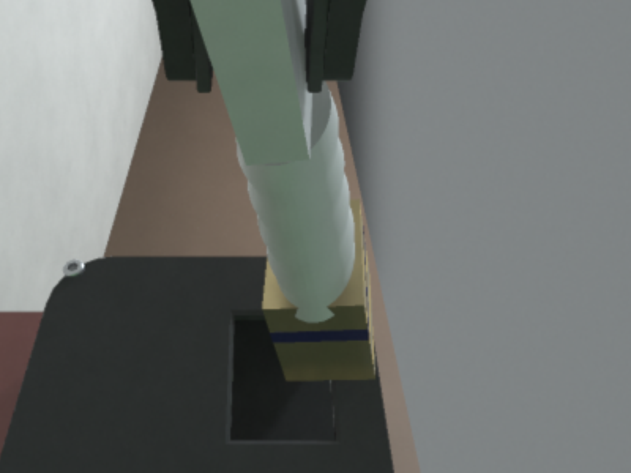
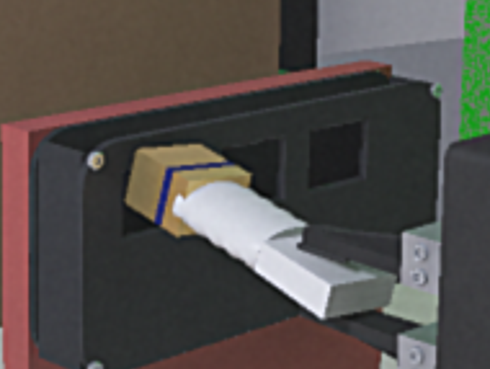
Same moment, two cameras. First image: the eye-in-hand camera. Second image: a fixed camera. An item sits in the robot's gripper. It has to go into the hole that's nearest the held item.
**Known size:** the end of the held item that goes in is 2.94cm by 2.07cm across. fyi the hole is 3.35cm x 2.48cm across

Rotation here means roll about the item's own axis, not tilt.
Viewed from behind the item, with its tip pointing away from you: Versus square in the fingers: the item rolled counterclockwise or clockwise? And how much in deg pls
5 deg clockwise
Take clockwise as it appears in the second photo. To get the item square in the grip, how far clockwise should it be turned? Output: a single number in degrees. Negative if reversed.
-5
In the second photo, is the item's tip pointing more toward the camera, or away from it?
Away
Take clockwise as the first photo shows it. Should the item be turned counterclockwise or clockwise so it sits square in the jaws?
Counterclockwise
